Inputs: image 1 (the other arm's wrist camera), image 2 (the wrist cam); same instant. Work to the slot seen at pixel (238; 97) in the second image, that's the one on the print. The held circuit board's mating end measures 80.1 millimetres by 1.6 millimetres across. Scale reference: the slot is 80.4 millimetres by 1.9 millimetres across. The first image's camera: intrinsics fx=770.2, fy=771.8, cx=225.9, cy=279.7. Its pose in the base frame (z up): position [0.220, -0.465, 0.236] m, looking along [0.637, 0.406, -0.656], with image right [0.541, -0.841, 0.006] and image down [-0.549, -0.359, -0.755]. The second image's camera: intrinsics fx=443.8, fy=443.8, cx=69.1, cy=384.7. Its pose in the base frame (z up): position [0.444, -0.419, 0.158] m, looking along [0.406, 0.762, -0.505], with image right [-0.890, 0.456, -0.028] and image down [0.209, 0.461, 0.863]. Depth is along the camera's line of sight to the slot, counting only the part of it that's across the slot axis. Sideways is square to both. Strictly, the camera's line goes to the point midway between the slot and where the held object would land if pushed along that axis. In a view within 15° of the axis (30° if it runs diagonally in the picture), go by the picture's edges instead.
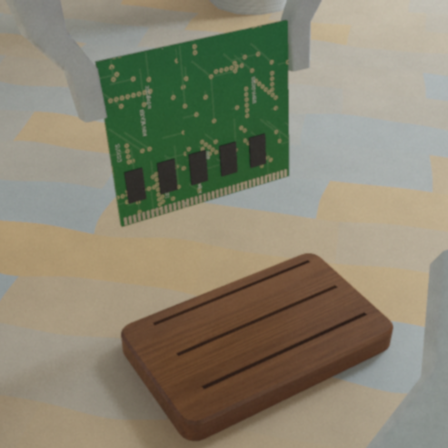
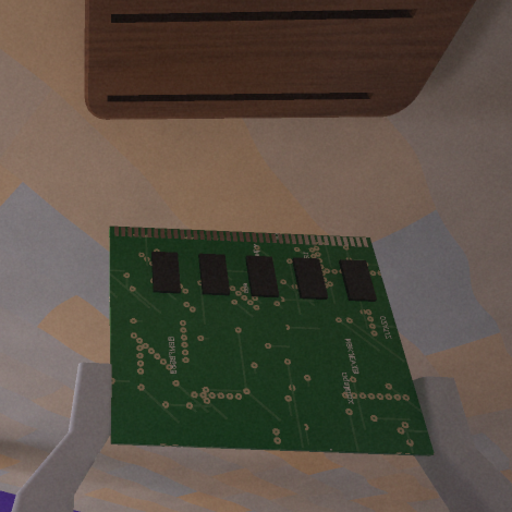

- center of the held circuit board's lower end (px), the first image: (208, 200)
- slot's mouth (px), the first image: (235, 291)
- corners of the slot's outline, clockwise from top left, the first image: (155, 321), (305, 260), (307, 263), (157, 324)
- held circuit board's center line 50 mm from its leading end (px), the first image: (199, 86)
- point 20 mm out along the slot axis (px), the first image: (235, 255)
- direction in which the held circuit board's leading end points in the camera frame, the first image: [0.06, 0.82, 0.57]
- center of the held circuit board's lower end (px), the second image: (239, 233)
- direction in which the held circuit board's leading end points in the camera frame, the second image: [0.03, -0.92, 0.39]
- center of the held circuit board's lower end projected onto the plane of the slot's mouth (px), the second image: (222, 161)
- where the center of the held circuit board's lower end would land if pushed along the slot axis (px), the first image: (209, 265)
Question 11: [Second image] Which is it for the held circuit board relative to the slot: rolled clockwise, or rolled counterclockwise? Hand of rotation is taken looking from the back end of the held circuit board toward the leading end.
clockwise
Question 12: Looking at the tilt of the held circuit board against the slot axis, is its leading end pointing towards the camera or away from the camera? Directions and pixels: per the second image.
towards
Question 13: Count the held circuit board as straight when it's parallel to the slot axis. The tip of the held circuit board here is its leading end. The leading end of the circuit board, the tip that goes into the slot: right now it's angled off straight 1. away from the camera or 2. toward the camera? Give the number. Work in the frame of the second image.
2
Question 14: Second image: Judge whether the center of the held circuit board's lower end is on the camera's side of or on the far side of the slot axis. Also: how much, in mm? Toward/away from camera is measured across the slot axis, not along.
far side, 18.8 mm
